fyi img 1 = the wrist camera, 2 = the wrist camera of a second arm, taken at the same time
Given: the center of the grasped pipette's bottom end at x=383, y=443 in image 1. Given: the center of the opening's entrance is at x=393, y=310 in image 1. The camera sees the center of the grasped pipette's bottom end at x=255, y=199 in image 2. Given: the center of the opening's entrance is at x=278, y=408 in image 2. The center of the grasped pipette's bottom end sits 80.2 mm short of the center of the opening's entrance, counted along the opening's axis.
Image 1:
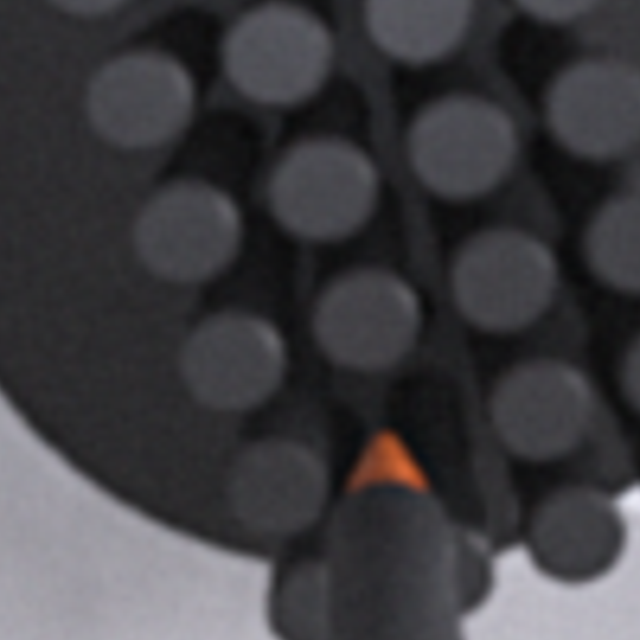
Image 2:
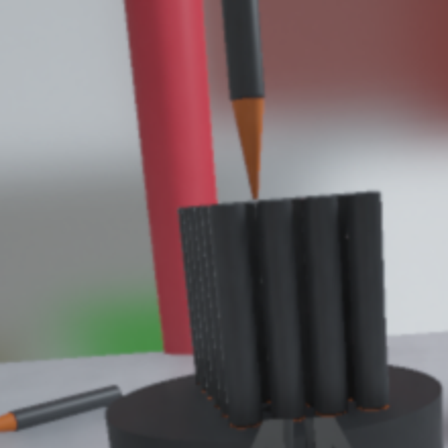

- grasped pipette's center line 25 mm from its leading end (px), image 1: x=387, y=507
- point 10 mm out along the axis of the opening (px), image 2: x=276, y=383
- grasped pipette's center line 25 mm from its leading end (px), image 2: x=249, y=127
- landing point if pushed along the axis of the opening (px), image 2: x=272, y=407
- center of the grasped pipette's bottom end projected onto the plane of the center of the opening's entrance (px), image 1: x=376, y=302
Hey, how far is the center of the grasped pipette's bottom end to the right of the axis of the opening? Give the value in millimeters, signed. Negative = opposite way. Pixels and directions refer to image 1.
-3
